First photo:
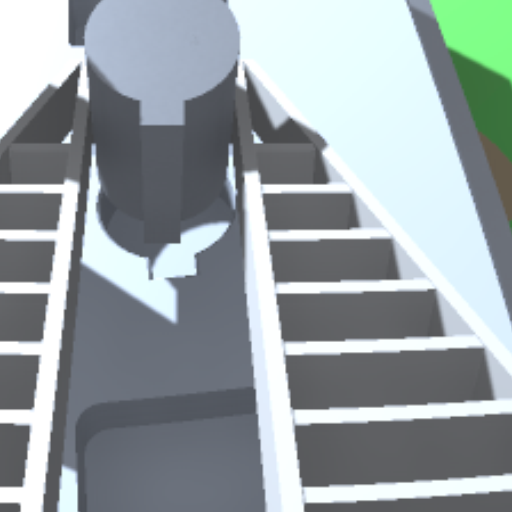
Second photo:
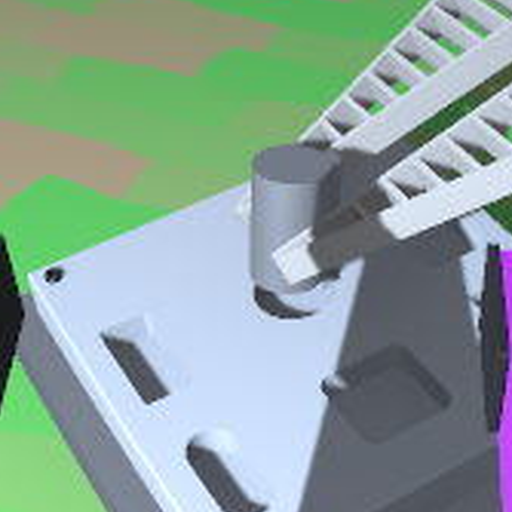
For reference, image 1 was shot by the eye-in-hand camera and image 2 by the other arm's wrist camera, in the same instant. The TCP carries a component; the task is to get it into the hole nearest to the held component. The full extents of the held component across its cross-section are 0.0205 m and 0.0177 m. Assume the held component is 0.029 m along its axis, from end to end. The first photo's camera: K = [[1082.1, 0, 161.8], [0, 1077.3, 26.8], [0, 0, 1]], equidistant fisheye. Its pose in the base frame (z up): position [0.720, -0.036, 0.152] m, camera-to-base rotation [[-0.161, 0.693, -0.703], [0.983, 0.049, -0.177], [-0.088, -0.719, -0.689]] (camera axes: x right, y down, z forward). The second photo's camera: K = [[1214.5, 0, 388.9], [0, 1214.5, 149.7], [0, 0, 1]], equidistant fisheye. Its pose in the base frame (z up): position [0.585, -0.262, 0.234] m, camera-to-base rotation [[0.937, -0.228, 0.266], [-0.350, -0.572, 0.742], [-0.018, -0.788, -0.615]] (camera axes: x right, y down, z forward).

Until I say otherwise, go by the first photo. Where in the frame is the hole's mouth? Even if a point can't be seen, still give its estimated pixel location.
x=166, y=201
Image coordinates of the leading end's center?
x=162, y=165
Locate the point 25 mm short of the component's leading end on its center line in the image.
x=162, y=59
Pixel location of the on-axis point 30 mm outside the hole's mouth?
x=145, y=50
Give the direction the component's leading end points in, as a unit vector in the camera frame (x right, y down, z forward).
[0.00, 0.60, 0.80]
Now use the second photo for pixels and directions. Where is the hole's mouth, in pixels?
x=293, y=289
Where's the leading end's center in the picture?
x=286, y=271
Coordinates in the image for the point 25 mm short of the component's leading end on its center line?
x=290, y=180
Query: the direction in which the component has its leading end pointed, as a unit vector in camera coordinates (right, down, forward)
[-0.08, 0.87, 0.48]
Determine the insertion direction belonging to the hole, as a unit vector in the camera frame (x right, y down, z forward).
[0.02, 0.79, 0.62]
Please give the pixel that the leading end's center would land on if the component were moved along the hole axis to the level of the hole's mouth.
x=288, y=291
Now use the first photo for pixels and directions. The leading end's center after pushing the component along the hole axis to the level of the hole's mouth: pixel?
x=166, y=194
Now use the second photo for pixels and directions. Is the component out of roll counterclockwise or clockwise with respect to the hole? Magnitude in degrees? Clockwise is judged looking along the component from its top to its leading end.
Clockwise, 5°
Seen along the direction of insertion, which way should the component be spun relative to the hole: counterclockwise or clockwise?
It should be spun counterclockwise.
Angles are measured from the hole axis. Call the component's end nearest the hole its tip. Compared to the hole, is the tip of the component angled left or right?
Left.
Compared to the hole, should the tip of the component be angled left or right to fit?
Right.
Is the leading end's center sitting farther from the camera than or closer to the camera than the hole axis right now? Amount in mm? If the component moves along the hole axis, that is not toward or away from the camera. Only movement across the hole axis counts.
Closer, 0.6 mm
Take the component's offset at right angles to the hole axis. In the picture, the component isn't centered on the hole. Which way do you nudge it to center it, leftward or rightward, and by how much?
Rightward, 1.2 mm
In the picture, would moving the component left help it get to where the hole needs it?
No
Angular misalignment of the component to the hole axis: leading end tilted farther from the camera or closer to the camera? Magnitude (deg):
Closer, 8°
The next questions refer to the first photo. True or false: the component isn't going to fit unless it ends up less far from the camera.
True
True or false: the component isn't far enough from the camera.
False
